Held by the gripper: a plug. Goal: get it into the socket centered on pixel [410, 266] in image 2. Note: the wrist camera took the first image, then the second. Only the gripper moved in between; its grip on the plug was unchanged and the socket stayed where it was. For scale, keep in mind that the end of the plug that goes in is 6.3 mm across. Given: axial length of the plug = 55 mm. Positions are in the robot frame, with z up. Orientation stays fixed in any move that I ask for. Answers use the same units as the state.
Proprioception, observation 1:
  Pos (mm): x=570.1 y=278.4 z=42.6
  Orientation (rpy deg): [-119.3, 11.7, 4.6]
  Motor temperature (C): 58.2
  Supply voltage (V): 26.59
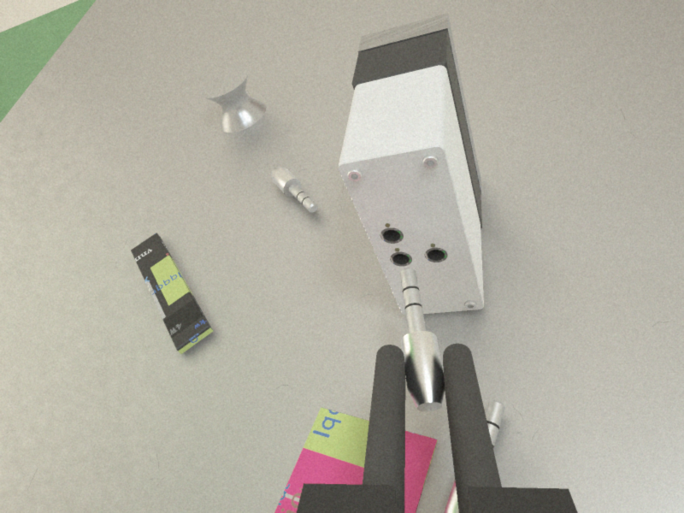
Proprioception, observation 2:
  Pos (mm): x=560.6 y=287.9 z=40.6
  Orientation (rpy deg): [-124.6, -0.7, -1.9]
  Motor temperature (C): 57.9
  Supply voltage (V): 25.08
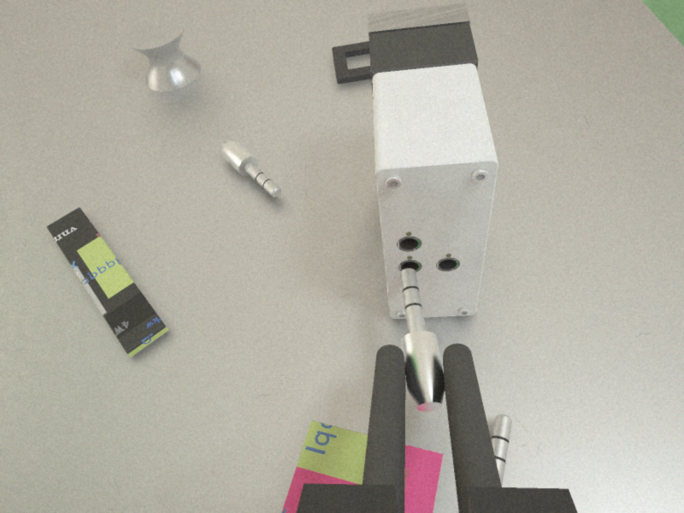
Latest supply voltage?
25.08 V
